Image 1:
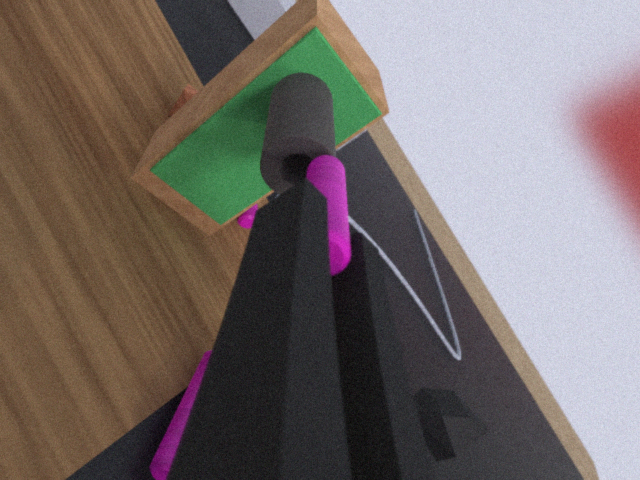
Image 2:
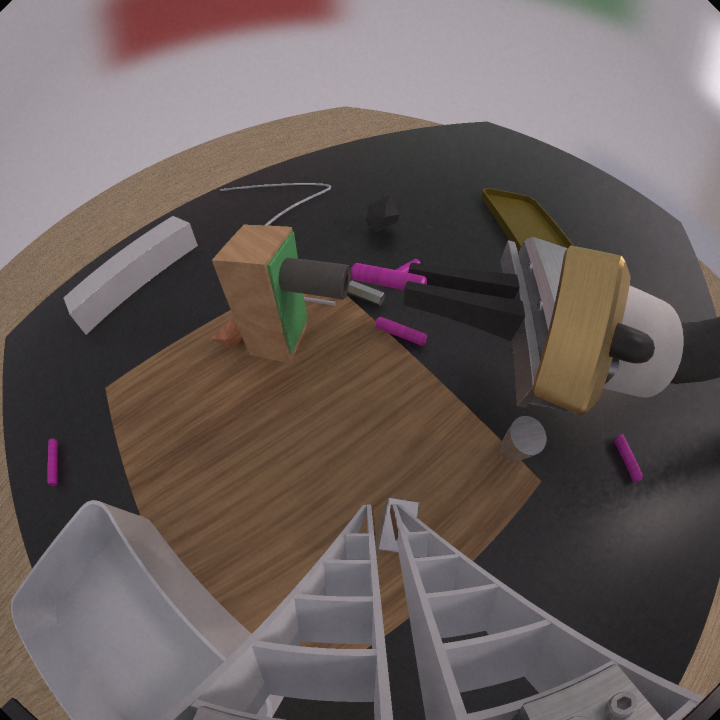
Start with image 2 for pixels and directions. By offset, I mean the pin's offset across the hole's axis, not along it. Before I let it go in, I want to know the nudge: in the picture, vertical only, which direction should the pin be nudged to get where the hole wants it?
Down

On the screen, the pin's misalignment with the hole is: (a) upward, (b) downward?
(a) upward

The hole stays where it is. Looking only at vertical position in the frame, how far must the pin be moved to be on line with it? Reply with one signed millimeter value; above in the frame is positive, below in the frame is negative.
-8 mm

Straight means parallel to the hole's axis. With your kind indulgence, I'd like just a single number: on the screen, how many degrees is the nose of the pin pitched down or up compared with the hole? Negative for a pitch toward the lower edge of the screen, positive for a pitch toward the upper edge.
+2.2°

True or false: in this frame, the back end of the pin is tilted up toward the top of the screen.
False

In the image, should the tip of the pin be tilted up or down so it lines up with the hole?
down

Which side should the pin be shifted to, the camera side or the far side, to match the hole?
The far side, 2 mm.

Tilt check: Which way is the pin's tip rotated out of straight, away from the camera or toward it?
The tip is rotated 14.7° away from the camera.

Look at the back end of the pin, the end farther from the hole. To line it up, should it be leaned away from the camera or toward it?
Away
